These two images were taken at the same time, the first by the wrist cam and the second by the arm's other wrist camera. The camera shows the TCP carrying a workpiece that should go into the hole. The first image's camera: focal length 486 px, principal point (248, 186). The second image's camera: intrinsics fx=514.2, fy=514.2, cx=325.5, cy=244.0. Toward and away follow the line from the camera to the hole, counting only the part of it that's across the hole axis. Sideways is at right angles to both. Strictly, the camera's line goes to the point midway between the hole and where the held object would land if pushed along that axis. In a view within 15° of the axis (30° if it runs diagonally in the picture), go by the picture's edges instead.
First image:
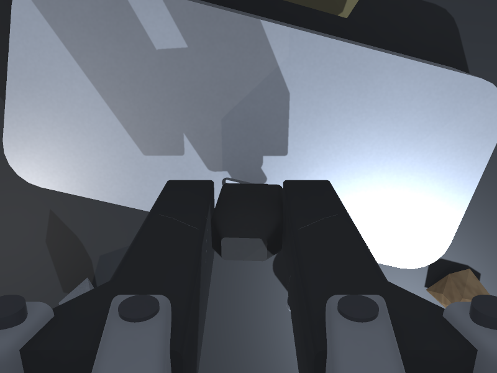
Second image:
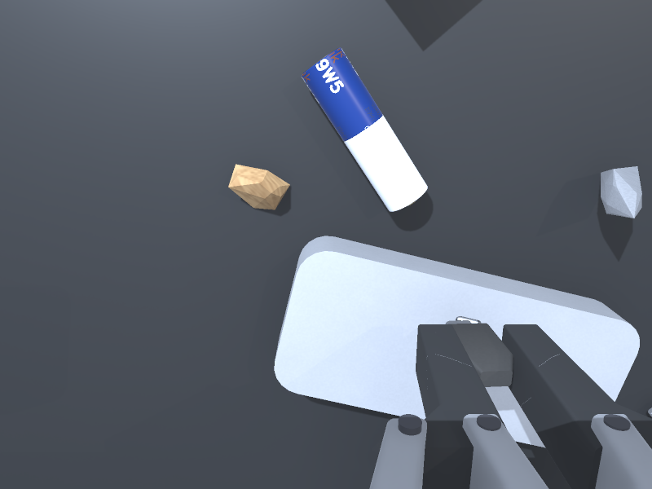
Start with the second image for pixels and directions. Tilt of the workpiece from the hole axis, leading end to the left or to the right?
left

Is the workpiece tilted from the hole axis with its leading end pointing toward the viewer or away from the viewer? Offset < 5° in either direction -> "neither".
neither

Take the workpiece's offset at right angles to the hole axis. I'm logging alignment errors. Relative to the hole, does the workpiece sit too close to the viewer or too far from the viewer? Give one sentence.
It sits too close to the viewer.

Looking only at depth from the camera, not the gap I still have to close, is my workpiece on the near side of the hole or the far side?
It's on the near side.

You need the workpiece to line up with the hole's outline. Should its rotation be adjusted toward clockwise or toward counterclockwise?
It should be adjusted toward clockwise.

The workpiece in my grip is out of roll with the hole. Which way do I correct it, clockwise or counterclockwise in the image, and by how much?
Clockwise, by 14.1°.
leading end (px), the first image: (253, 187)
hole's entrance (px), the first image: (238, 185)
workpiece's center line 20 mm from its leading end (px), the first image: (248, 222)
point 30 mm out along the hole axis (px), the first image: (235, 243)
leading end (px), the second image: (457, 323)
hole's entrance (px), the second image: (468, 321)
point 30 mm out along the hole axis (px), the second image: (498, 370)
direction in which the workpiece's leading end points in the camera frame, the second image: [-0.07, -0.30, 0.95]
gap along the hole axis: 1 mm
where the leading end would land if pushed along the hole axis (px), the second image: (456, 321)
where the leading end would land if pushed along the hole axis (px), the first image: (253, 185)
